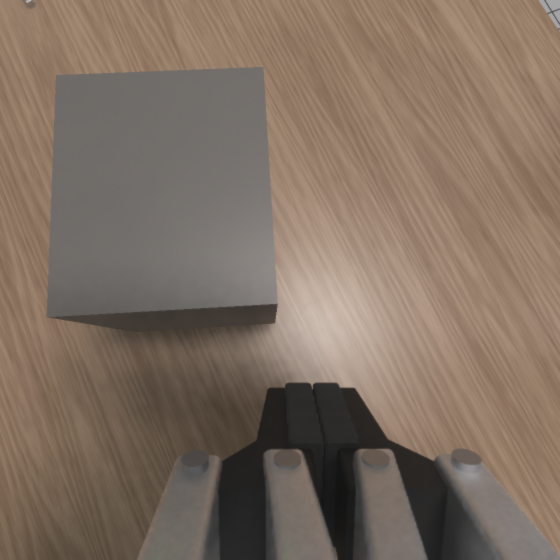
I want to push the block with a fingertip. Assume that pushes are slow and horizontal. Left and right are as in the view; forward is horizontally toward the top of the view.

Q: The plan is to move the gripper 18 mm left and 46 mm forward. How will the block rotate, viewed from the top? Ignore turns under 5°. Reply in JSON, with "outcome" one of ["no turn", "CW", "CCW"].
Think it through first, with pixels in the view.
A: The push goes from (310, 425) to (242, 245).
In the view, it goes mostly up.
The center of mass is at (187, 223). Projected to the push's height, it's at (166, 191).
The push's line passes right of the center of mass.
Pushing up, right of the center of mass, turns it counterclockwise.
Answer: {"outcome": "CCW"}
